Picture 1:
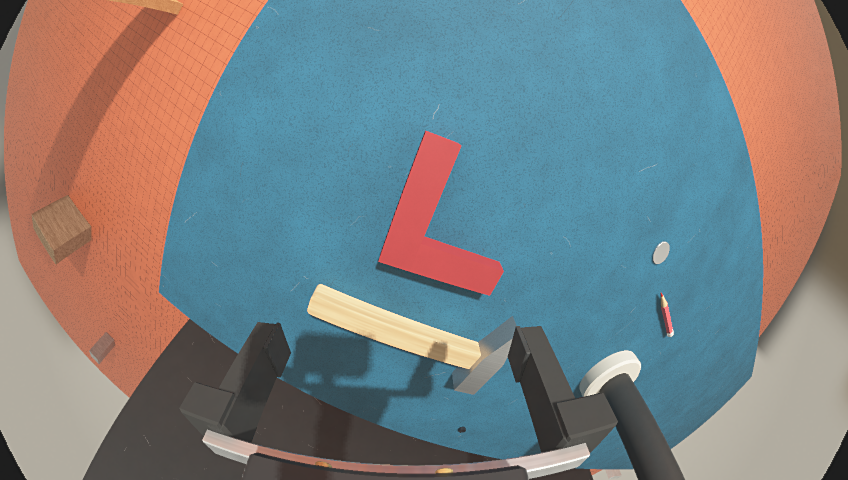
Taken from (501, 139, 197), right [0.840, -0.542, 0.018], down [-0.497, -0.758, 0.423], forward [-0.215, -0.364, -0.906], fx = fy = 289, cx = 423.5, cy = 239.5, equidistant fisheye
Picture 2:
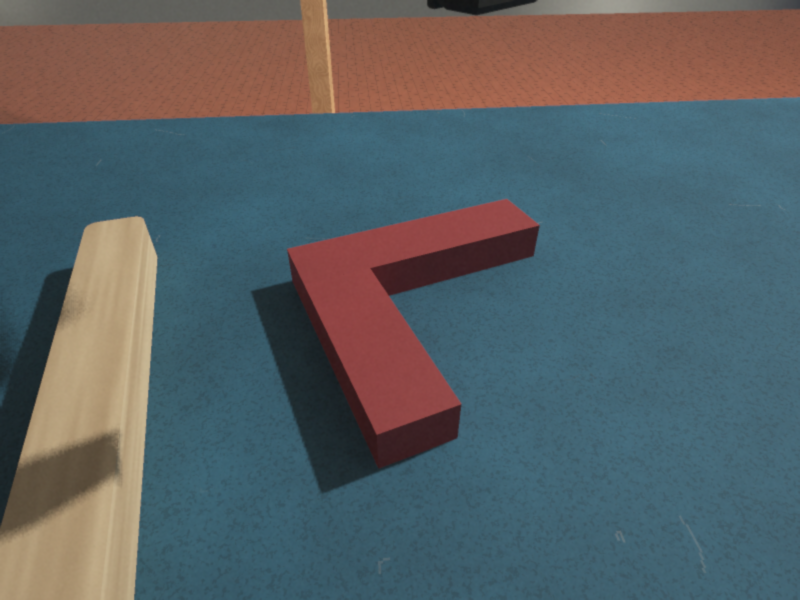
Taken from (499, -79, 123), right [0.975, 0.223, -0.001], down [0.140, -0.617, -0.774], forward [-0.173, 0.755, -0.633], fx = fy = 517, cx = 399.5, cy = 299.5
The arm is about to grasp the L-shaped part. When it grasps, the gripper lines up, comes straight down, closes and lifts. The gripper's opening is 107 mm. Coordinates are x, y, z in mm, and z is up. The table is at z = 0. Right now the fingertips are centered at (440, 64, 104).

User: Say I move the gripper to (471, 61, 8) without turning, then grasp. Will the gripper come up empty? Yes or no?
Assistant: No

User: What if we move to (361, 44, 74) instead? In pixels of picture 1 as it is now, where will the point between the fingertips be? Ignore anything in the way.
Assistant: (323, 370)

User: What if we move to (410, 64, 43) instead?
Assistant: (364, 295)

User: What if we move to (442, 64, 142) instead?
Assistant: (393, 415)

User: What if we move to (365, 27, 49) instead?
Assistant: (349, 357)

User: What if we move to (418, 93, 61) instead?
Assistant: (338, 272)

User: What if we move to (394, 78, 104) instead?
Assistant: (307, 359)

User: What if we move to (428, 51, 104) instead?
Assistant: (390, 369)

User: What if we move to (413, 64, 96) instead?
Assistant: (353, 353)
